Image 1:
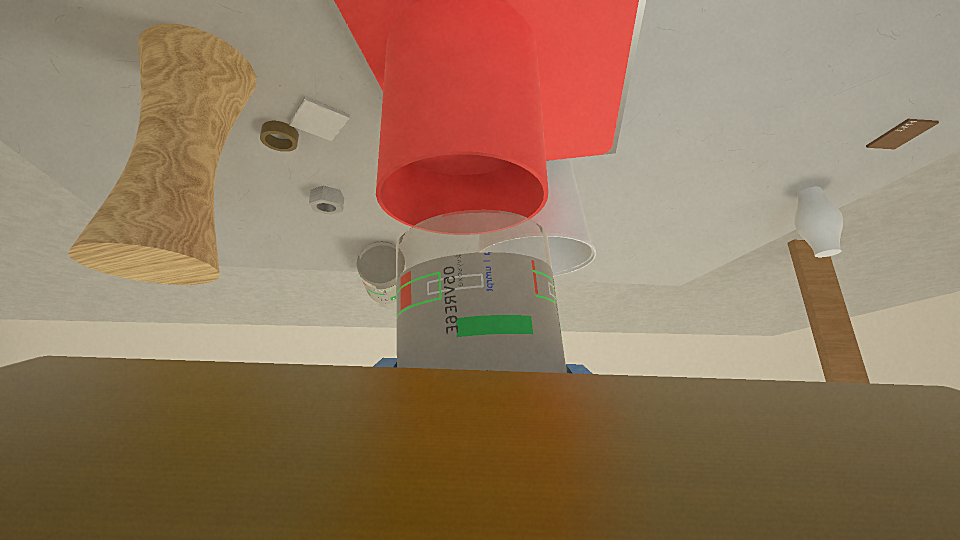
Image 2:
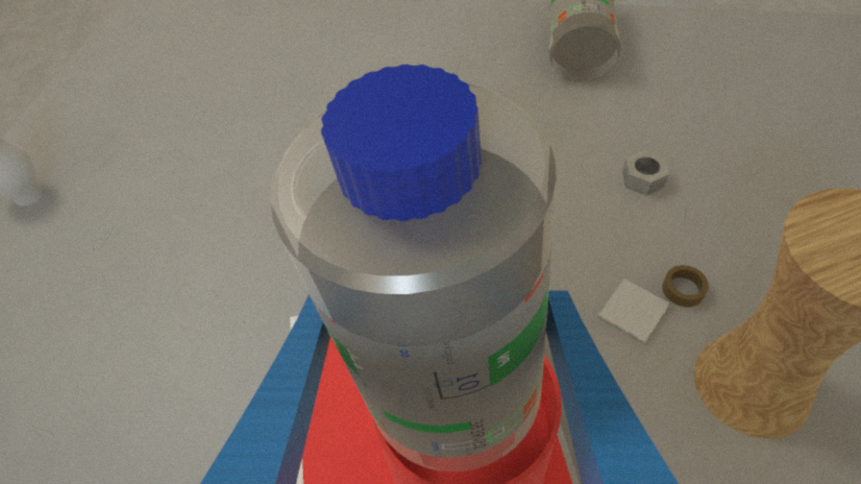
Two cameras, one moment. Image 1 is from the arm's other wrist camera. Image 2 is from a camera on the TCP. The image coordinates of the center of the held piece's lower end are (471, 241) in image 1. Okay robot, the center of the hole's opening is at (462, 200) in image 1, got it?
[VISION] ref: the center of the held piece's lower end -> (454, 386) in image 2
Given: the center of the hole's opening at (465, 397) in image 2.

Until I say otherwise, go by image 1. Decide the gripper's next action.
Tilt the held piece's rear end 3 degrees to the left, pivoting on its leading end. Shift the held piece 3 mm to the left and 4 mm away from the viewer. Then slide it straight in.
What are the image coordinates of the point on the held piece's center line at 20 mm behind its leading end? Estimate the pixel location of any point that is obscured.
(476, 296)
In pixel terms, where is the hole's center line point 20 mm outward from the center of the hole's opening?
(462, 250)
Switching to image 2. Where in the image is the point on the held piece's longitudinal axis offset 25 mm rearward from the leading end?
(447, 349)
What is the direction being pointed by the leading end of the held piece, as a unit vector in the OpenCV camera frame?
[0.12, 0.60, 0.79]
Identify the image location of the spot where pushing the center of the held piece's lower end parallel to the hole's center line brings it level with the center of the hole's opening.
(456, 409)
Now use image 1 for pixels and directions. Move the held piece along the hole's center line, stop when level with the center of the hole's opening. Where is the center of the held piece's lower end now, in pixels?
(471, 194)
